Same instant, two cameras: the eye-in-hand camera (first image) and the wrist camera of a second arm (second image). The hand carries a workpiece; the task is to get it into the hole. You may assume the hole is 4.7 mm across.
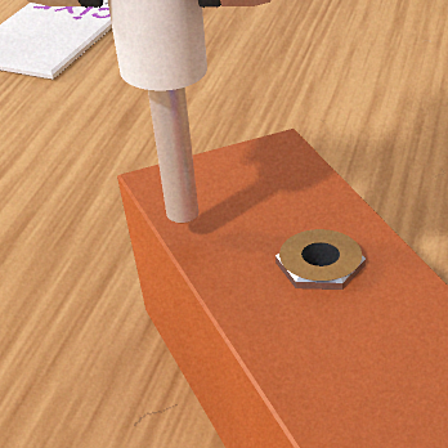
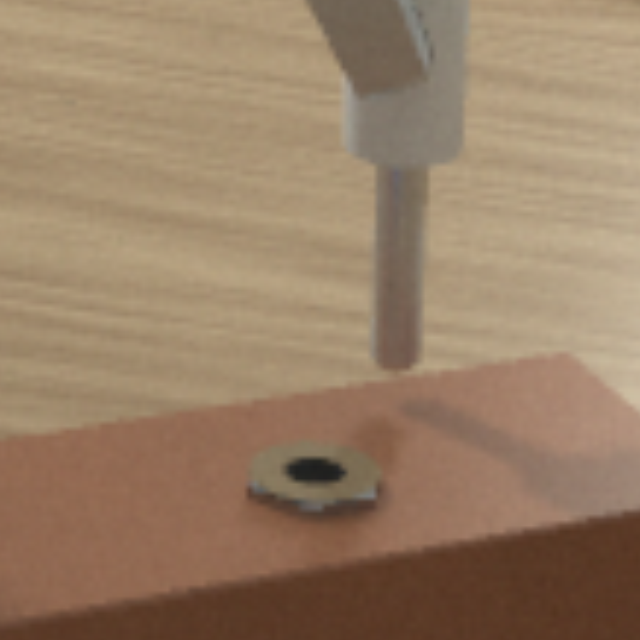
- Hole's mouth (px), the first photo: [320, 254]
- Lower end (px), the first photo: [183, 217]
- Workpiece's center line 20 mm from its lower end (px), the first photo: [161, 49]
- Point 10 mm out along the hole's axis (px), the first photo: [322, 179]
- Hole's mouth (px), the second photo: [314, 471]
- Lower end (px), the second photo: [395, 364]
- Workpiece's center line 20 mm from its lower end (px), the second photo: [404, 119]
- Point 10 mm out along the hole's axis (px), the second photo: [318, 347]
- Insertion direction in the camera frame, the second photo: [-0.08, 0.80, 0.59]
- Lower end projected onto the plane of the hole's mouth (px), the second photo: [394, 379]
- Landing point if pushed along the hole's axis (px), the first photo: [184, 226]
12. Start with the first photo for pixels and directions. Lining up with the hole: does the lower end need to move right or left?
Right
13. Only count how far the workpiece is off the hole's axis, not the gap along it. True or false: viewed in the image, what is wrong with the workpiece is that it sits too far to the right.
False
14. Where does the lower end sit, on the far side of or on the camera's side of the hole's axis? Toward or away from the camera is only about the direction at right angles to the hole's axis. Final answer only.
Far side
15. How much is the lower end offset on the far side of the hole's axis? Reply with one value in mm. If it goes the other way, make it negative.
7
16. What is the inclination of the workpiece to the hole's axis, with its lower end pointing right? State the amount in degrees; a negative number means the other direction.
-1
